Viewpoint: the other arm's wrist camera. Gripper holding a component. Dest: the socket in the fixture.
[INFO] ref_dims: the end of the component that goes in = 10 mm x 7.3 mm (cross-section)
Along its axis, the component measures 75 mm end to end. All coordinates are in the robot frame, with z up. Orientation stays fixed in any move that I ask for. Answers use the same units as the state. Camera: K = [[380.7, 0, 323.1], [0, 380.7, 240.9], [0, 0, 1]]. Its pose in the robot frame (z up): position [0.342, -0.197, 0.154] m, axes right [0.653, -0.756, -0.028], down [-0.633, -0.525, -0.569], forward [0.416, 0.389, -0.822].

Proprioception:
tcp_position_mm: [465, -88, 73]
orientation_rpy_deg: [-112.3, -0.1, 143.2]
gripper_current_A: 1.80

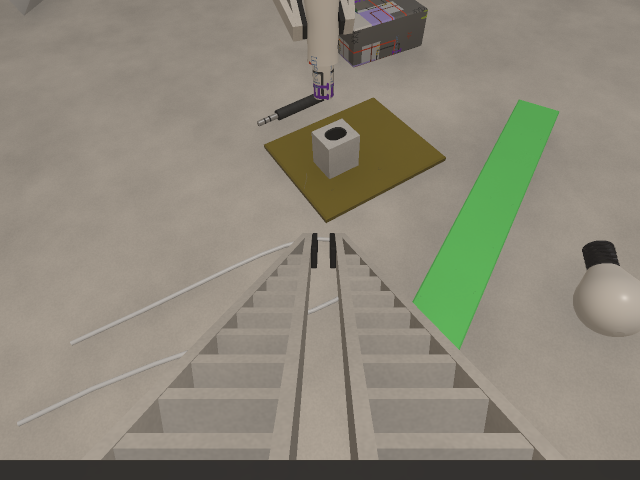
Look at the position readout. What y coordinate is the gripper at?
-88 mm
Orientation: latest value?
[-112.3, -0.1, 143.2]
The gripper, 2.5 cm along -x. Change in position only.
[-25, 0, 0]
